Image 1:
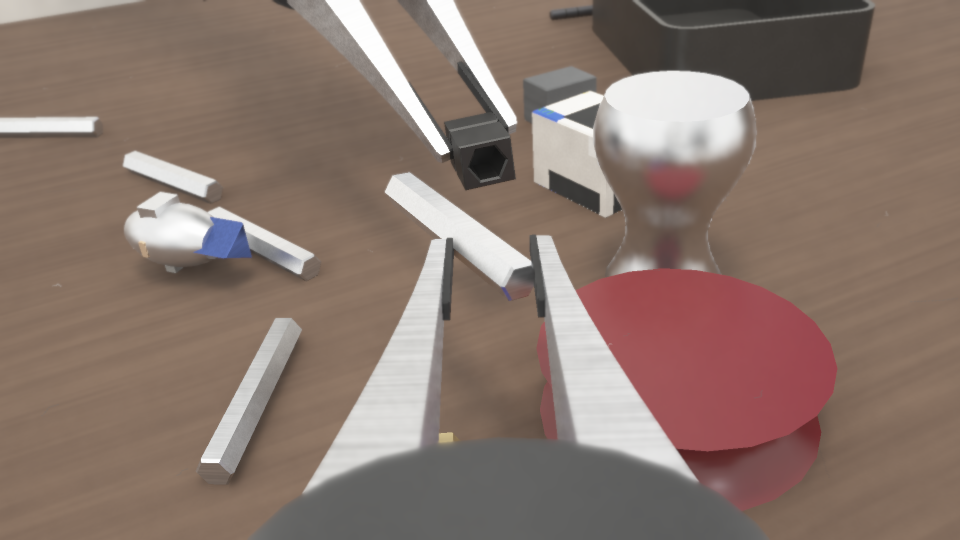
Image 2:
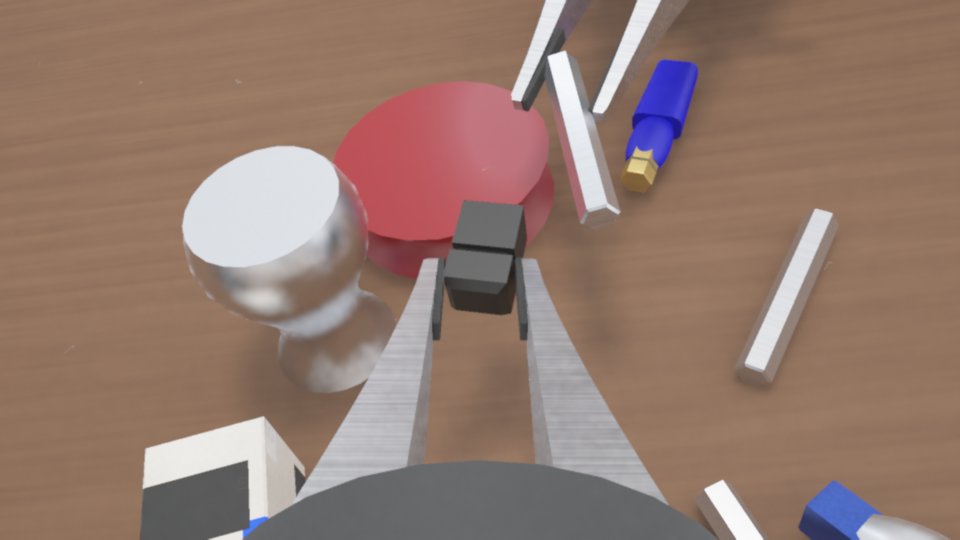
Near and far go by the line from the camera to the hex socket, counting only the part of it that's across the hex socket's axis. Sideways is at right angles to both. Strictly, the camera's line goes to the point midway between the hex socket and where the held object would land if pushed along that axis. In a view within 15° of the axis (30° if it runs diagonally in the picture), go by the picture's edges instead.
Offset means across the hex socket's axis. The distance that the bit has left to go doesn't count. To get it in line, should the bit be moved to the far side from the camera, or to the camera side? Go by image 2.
To the far side from the camera, 4 mm.
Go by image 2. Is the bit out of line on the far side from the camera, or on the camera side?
On the camera side, 4 mm.
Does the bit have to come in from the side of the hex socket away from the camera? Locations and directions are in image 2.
No
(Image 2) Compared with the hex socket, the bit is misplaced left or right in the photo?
Right
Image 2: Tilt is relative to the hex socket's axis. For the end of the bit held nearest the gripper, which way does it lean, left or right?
left
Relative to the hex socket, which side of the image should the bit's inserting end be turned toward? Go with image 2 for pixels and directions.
Left
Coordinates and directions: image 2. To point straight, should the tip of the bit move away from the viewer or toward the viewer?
away
